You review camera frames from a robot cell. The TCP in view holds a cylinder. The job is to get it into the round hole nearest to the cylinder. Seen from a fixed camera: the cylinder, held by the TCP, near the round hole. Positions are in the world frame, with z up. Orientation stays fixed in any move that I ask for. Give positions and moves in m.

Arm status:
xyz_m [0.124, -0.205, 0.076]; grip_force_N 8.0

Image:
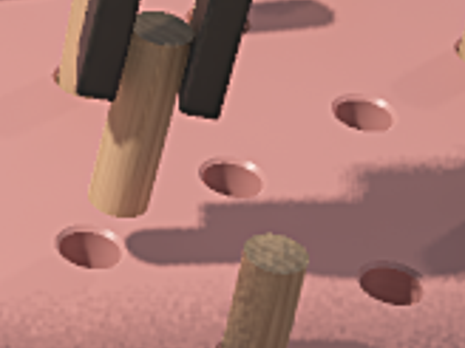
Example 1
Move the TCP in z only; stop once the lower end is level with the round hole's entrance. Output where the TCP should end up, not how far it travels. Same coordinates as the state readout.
[0.124, -0.205, 0.066]
